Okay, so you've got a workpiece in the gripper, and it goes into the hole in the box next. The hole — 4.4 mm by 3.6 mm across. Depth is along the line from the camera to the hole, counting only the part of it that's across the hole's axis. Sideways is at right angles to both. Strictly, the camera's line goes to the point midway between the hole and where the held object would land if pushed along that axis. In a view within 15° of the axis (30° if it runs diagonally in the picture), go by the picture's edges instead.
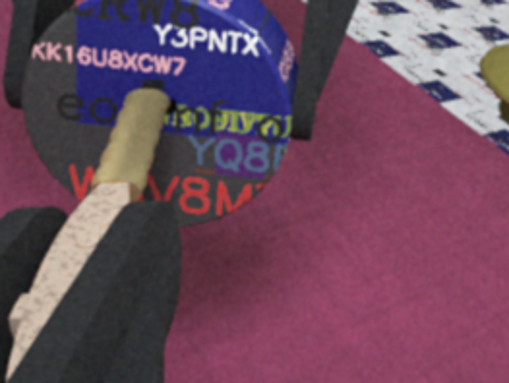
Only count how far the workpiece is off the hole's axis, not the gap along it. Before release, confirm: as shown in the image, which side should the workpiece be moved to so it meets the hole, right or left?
Right

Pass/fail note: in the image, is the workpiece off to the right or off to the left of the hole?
Off to the left

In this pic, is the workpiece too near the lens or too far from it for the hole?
Too near

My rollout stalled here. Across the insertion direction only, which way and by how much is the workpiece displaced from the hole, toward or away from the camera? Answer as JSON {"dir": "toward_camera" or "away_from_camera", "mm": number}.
{"dir": "toward_camera", "mm": 2.6}

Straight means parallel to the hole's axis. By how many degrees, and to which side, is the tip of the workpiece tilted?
9° to the left

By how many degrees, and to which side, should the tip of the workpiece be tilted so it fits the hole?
9° to the right
